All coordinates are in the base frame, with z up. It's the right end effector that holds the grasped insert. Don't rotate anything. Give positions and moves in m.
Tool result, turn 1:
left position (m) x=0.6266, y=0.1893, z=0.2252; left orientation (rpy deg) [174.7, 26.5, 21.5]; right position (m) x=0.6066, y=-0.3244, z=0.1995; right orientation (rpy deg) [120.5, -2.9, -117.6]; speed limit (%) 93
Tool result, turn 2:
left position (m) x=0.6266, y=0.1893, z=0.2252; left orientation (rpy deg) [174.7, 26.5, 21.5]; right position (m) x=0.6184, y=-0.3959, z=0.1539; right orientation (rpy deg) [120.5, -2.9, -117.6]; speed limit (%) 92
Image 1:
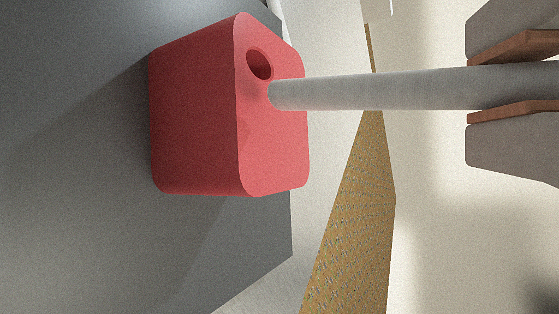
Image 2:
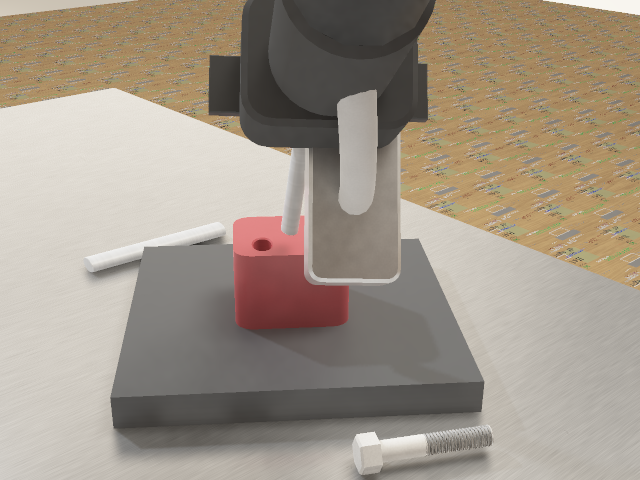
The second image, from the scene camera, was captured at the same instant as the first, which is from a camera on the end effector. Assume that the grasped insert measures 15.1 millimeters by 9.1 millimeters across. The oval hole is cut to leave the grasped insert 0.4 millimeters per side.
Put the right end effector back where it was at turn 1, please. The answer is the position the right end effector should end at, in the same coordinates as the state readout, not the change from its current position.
x=0.6066, y=-0.3244, z=0.1995
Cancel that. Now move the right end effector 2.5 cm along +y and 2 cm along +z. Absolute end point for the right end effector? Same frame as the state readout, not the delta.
x=0.6184, y=-0.3709, z=0.1739
